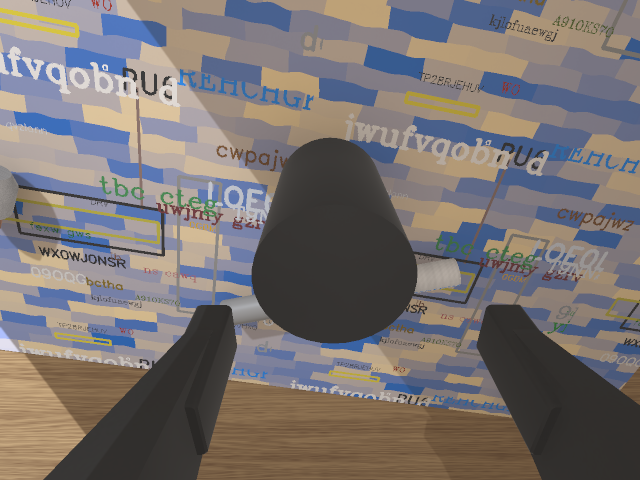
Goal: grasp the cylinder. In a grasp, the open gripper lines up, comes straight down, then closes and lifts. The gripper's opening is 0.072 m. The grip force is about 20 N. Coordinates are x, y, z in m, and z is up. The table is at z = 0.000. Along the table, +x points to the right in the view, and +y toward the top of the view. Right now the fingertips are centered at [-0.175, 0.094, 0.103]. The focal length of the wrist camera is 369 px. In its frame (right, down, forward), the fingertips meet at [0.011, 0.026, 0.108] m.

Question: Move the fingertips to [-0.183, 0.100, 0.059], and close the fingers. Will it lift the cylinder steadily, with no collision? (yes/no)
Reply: yes

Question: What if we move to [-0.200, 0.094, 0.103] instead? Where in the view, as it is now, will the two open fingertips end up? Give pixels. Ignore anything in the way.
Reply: [149, 326] and [394, 326]

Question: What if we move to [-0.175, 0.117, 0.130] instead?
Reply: [193, 329] and [556, 328]
